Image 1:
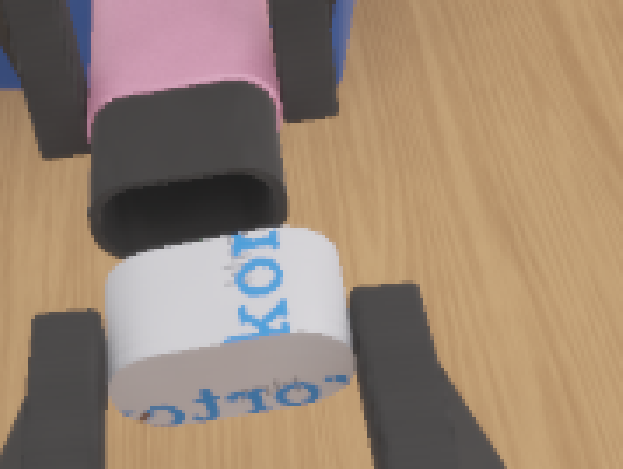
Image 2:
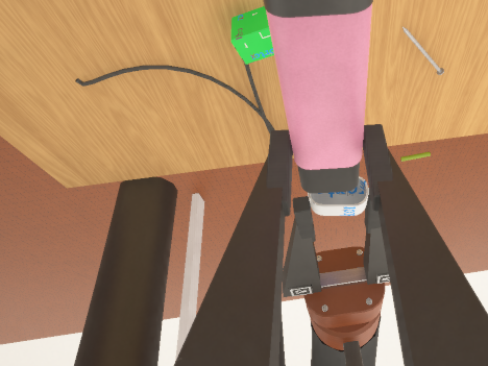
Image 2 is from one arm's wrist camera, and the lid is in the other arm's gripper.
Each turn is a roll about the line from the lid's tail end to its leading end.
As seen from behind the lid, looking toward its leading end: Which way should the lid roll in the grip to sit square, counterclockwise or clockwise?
clockwise
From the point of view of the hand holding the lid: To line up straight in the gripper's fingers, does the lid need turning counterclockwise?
no
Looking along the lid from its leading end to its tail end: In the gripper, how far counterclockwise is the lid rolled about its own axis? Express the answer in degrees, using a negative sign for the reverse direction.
-9
